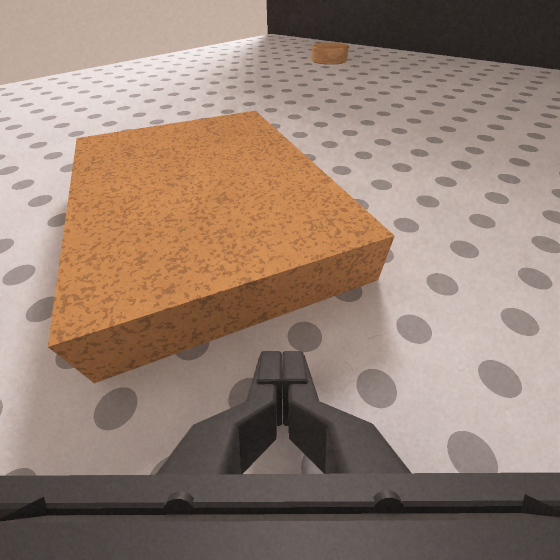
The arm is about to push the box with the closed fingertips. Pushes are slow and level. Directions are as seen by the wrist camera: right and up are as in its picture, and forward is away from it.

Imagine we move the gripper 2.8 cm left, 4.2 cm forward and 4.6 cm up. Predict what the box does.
It slides along with almost no turn.
